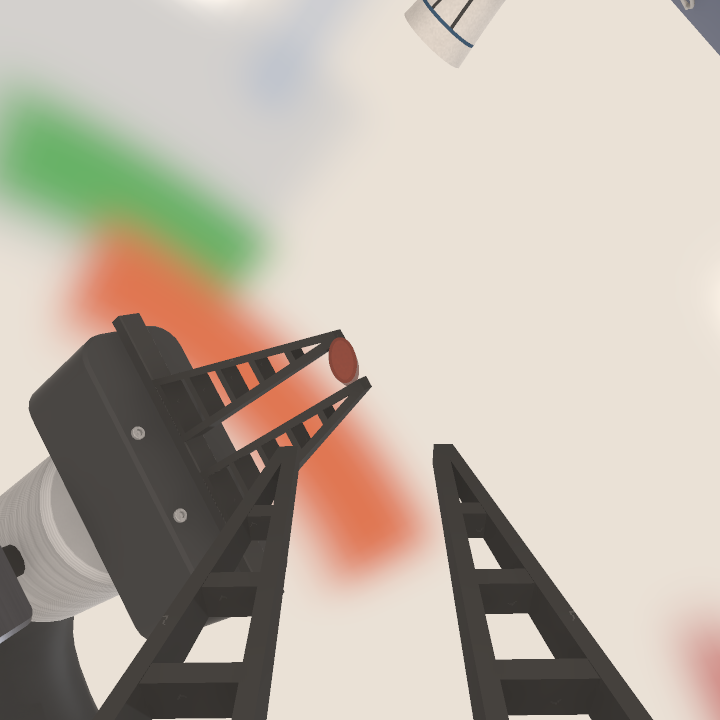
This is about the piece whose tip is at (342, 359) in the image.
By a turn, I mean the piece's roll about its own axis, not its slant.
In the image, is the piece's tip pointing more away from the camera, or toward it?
Toward
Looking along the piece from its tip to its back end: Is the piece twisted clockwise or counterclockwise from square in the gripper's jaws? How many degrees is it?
18° clockwise
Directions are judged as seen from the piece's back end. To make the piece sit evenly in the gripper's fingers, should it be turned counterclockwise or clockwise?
Clockwise
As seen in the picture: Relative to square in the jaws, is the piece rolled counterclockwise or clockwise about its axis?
Clockwise
